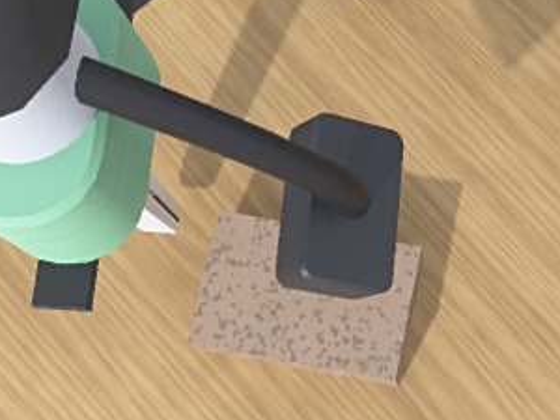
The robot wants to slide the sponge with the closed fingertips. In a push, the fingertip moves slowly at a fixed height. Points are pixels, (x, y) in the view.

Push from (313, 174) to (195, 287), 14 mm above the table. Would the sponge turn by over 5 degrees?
Yes.
